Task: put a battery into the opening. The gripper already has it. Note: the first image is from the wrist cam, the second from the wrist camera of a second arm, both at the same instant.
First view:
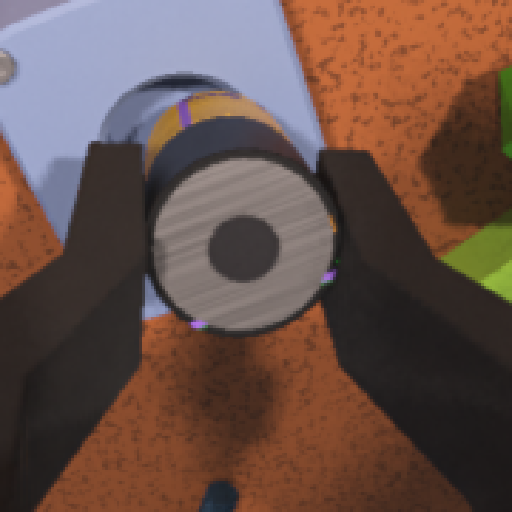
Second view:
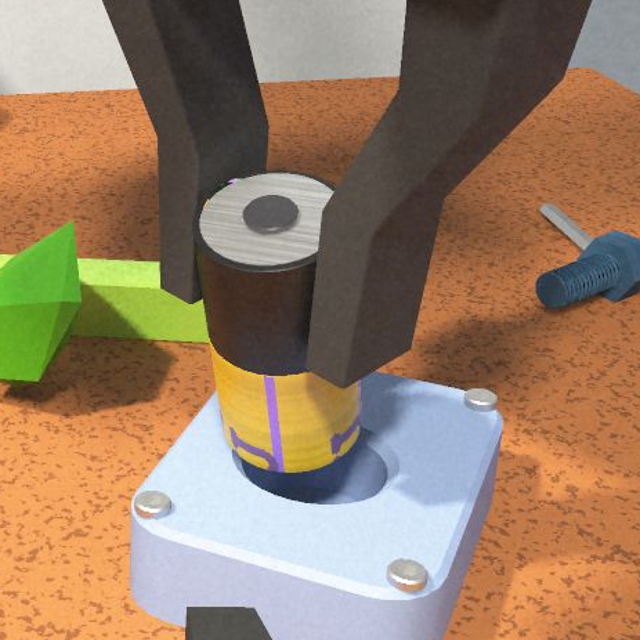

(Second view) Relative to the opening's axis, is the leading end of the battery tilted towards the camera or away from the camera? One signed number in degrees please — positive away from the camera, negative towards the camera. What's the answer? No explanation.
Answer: 18
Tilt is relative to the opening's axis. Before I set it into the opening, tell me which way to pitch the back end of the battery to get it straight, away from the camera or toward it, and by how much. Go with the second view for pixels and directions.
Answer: Away from the camera by 18°
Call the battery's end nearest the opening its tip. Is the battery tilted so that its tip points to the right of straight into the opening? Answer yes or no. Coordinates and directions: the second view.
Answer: yes
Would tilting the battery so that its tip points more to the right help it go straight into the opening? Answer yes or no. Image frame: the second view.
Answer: no
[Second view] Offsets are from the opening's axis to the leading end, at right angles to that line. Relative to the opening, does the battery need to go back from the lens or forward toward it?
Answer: Forward toward the lens, 4 mm.
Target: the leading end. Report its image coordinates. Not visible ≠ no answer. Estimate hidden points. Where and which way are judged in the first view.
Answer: (216, 160)
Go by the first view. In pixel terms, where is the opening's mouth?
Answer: (179, 146)
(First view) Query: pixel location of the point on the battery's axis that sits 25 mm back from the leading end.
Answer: (227, 196)
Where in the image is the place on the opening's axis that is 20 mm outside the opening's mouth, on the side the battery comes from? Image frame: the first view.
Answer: (194, 207)
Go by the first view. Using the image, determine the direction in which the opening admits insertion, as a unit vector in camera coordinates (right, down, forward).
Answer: [-0.08, -0.52, 0.85]
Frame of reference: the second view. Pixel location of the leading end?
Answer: (291, 419)
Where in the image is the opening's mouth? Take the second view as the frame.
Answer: (314, 457)
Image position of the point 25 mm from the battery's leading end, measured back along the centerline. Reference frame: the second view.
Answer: (281, 325)
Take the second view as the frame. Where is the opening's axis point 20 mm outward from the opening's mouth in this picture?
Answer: (322, 363)
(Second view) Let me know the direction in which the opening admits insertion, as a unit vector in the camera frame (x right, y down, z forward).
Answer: [0.01, 0.91, 0.41]
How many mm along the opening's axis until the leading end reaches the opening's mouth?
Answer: 5 mm
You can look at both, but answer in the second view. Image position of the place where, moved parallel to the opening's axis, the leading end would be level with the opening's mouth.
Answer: (289, 444)
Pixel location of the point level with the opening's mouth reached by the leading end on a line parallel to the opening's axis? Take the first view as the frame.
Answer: (211, 145)
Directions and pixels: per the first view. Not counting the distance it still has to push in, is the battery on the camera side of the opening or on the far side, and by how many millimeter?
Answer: On the far side, 2 mm.
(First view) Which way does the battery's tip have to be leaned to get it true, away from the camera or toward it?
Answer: Toward
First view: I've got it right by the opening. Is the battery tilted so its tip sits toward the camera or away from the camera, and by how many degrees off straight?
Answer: Tip away from the camera, 19°
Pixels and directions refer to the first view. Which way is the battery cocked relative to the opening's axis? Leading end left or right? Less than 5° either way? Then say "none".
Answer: none
